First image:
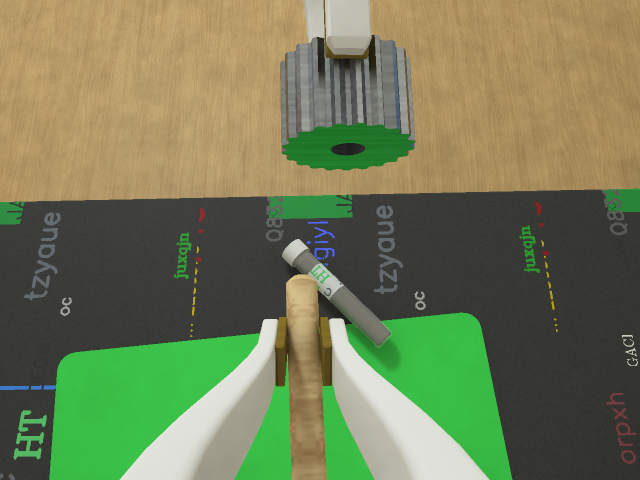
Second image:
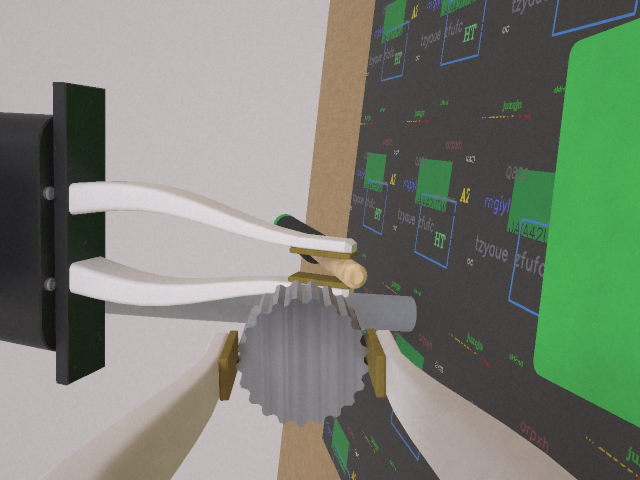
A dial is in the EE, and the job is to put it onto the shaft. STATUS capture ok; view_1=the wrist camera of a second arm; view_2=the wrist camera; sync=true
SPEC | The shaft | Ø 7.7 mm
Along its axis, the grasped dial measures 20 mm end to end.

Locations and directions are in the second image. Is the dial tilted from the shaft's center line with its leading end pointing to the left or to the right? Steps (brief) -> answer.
Leading end at [302, 336]
20 mm back along its center line: [302, 362]
If it were straight, that would be at [317, 361]
The difference has a component of 14.8 px to the left
At about 4.25 px/mm, that's 14.8 / 4.25 = 3.5 mm
Its back end leans asin(3.5 / 20) = 10° that way, so its leading end points to the right
So: right
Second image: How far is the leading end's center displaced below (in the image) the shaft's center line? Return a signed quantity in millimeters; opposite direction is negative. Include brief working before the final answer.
Leading end at [302, 336], shaft at [356, 277]
Gap along the axis ≈ 23.6 mm
Pushed straight on, it lands at [288, 314]
Its miss has a component of 34.1 px toward the bottom of the picture
Scale that way ≈ 3.21 px/mm
Offset = 34.1 / 3.21 = 10.6 mm
So: +10.6
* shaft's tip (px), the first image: [301, 277]
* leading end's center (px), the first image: [347, 149]
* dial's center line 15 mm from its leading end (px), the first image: [345, 88]
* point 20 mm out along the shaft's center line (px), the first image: [298, 203]
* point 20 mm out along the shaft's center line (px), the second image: [376, 291]
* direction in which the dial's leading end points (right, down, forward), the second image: [-0.03, -0.14, 0.99]
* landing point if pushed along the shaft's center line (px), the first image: [355, 244]
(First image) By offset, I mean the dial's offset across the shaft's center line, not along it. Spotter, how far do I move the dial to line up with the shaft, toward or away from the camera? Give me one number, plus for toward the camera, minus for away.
-20.0 mm
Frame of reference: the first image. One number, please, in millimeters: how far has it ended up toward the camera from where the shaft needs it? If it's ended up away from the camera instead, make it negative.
+20.0 mm
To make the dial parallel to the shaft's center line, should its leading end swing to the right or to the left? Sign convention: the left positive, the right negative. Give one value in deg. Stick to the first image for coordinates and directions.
-1
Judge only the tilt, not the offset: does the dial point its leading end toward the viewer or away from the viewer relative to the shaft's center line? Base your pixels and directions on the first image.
away
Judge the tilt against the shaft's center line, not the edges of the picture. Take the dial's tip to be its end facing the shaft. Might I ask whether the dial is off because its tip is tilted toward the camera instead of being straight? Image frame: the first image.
No
